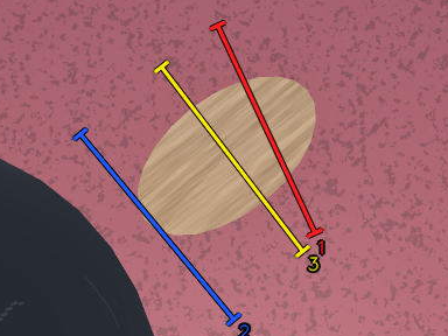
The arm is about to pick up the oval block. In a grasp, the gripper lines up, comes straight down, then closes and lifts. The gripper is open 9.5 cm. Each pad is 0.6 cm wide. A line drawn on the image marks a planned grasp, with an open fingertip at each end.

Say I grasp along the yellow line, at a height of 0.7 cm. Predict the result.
It's held firmly, and lifts cleanly.
